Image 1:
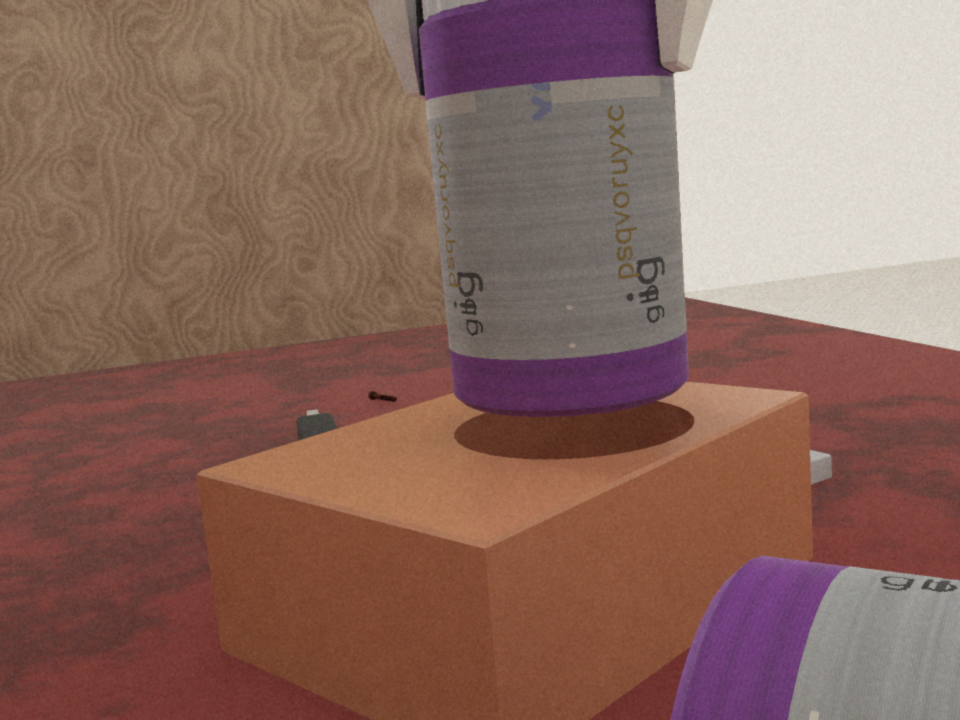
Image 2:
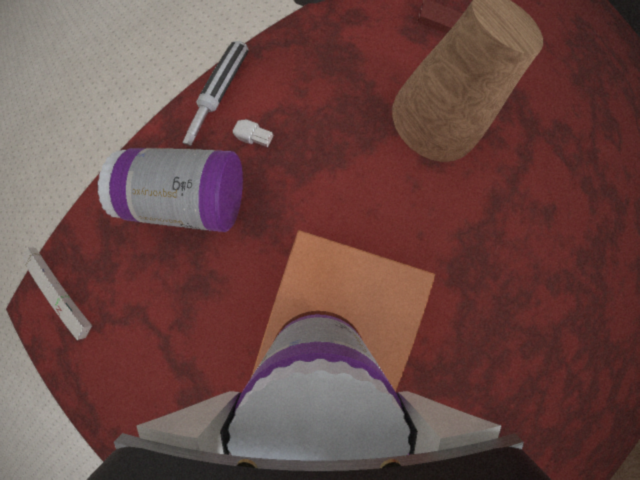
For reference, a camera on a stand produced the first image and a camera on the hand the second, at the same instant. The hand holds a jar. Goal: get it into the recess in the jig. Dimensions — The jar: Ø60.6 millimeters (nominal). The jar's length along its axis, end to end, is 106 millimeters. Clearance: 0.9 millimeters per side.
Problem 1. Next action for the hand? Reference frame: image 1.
It's lined up and straight, so slide it straight in.
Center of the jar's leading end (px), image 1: (570, 389)
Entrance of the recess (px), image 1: (572, 424)
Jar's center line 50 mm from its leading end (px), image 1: (555, 194)
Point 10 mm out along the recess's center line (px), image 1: (570, 387)
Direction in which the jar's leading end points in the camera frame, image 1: [0.09, 0.98, 0.19]
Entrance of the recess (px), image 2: (318, 356)
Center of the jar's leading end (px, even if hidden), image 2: (318, 360)
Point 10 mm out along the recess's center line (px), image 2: (318, 360)
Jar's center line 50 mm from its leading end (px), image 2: (318, 389)
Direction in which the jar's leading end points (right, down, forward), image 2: [0.00, 0.10, 0.99]
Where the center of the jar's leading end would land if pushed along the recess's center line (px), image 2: (318, 356)
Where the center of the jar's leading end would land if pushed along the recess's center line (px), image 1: (572, 424)
